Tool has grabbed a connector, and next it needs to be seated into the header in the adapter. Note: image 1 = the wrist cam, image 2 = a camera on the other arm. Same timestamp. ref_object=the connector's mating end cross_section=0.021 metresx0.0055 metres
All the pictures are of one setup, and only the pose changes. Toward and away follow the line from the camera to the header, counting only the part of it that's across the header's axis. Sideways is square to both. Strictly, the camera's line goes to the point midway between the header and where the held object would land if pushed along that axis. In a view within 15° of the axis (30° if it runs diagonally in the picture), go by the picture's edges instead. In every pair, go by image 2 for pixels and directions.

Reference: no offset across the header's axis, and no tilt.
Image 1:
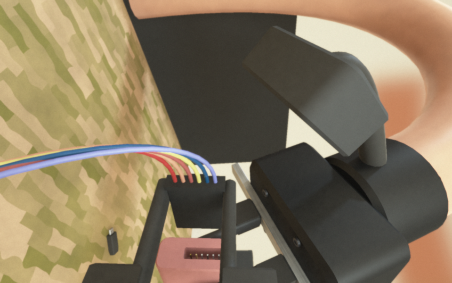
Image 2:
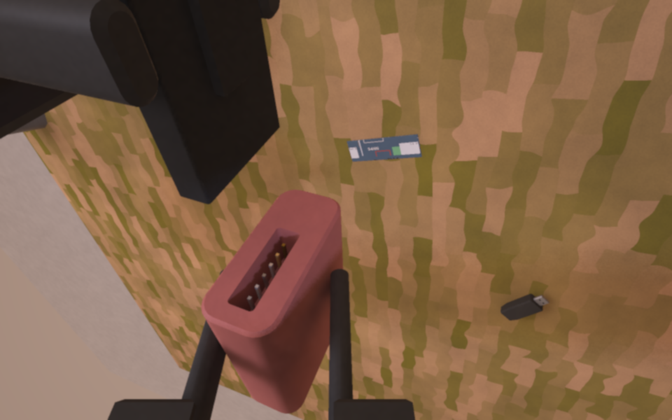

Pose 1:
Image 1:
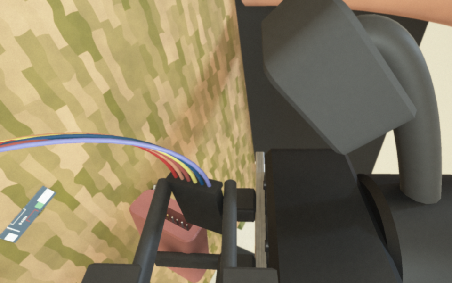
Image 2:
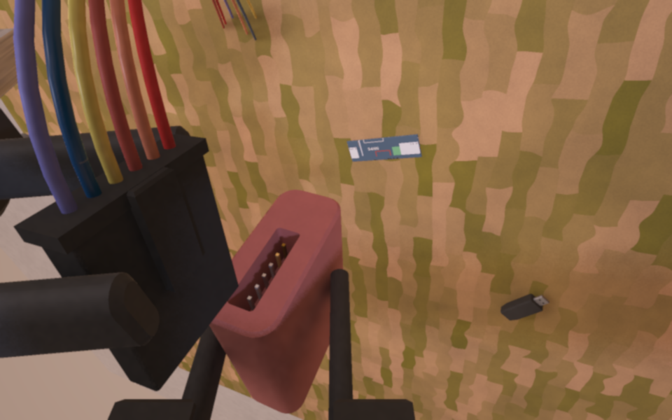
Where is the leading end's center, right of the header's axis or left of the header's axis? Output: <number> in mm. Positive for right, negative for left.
-16.5
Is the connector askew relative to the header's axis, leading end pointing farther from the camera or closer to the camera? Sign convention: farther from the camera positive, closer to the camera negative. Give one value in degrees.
-9
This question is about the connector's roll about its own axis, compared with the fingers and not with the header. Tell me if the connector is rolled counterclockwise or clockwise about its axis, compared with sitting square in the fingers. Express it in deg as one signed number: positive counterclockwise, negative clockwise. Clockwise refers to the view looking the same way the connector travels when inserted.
-24
